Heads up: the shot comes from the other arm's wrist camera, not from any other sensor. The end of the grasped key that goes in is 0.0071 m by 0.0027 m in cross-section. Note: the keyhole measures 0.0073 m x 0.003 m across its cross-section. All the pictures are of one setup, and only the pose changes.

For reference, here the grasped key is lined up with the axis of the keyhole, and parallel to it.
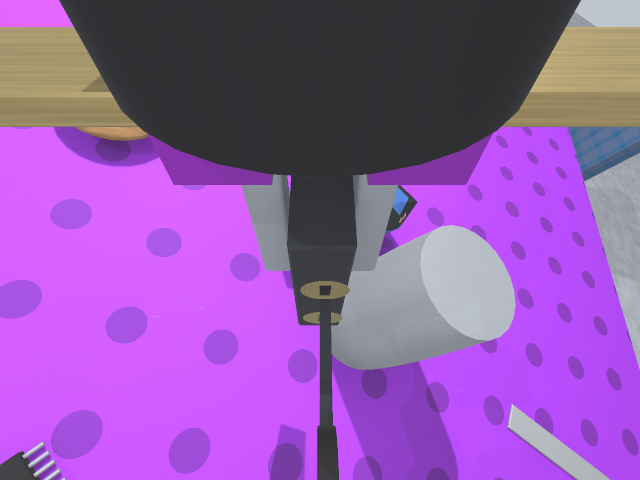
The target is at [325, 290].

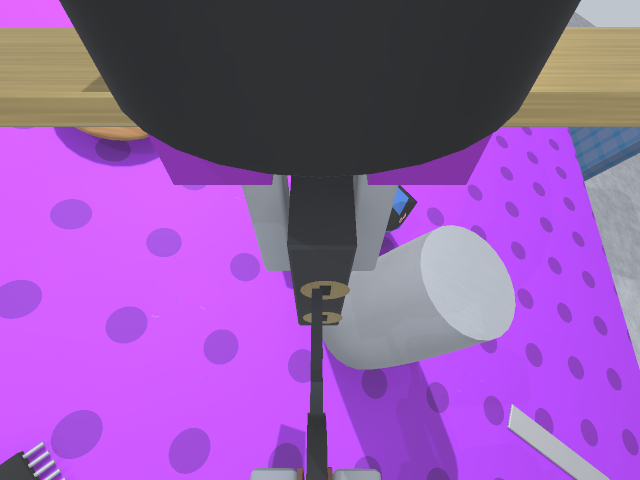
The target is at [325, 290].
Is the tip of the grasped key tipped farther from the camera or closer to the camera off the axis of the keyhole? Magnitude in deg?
0 deg
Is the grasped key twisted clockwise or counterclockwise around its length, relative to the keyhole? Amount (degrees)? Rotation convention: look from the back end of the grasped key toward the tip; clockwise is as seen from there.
1 deg clockwise
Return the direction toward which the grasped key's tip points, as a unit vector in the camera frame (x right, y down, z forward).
[0.00, -0.86, 0.50]

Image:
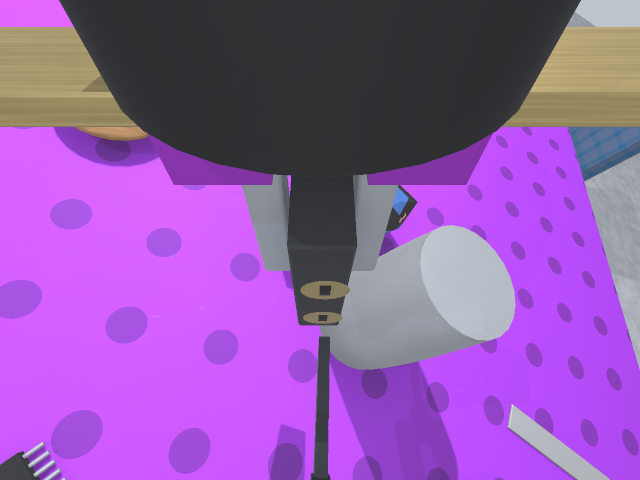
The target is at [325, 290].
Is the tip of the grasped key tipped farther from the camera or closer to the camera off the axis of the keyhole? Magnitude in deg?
0 deg
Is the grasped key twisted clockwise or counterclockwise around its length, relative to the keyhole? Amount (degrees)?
2 deg clockwise
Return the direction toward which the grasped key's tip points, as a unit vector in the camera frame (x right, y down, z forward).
[0.04, -0.86, 0.50]

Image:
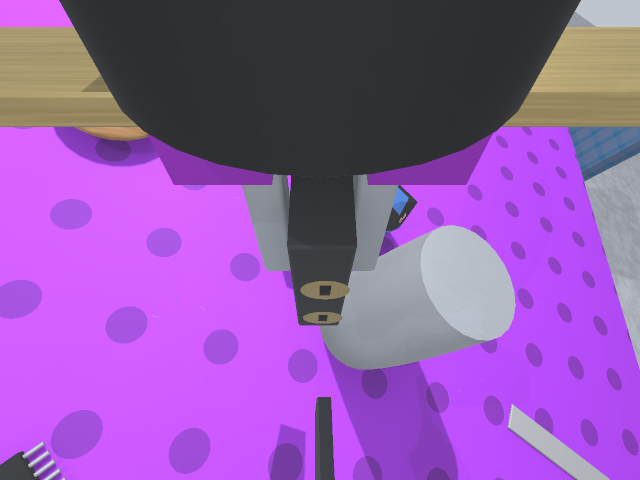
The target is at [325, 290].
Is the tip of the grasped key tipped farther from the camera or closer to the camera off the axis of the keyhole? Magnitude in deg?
1 deg farther
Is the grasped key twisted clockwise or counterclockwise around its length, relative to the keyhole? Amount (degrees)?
9 deg clockwise
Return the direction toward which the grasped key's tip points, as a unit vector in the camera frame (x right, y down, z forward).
[-0.01, -0.86, 0.51]

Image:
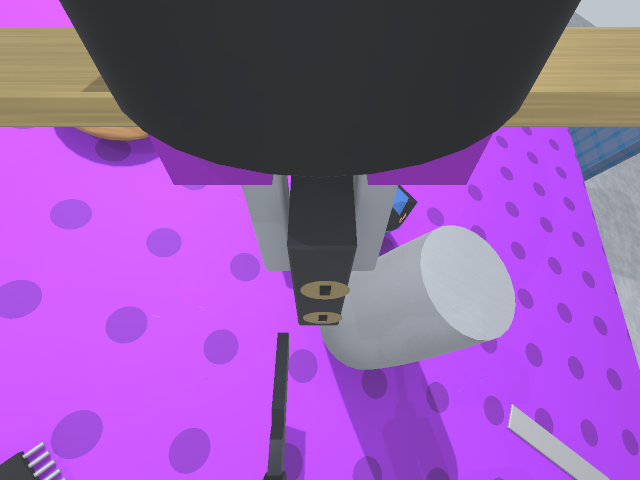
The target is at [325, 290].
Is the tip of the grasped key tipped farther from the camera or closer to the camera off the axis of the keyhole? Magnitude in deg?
0 deg
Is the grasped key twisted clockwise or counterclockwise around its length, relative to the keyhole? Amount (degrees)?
0 deg
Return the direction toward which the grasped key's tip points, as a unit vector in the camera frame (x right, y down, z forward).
[0.00, -0.86, 0.50]

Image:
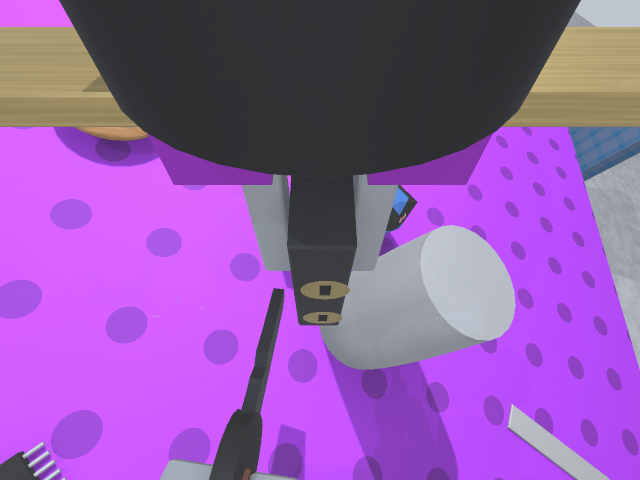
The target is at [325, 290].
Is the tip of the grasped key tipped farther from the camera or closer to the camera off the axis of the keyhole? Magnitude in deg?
7 deg farther
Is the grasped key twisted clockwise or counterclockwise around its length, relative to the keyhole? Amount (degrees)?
1 deg counterclockwise
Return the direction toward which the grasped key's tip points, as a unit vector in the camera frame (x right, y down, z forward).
[0.13, -0.79, 0.61]

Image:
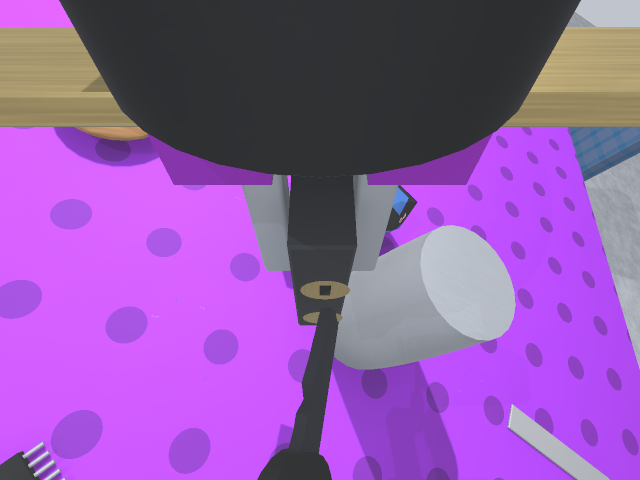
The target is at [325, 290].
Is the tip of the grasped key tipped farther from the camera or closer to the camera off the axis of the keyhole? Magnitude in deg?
0 deg
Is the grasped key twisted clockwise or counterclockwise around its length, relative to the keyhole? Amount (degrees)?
31 deg counterclockwise
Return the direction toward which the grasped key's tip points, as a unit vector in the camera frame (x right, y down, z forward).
[0.18, -0.85, 0.49]

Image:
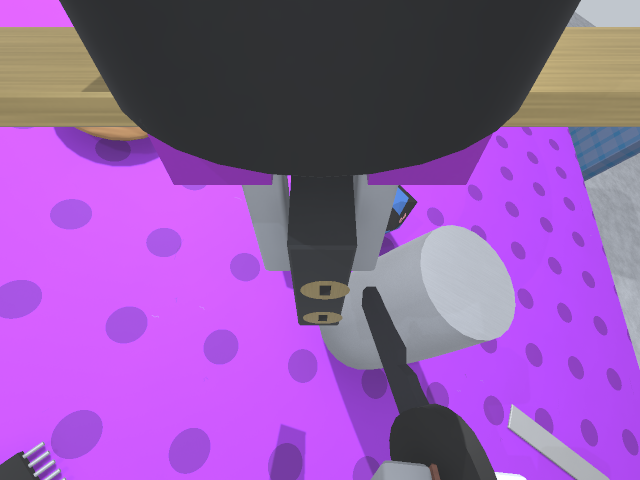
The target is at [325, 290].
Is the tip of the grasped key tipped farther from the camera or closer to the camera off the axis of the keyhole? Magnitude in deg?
3 deg farther
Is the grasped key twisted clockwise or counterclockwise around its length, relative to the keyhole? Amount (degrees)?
25 deg clockwise
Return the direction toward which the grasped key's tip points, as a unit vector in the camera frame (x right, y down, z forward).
[-0.25, -0.80, 0.55]
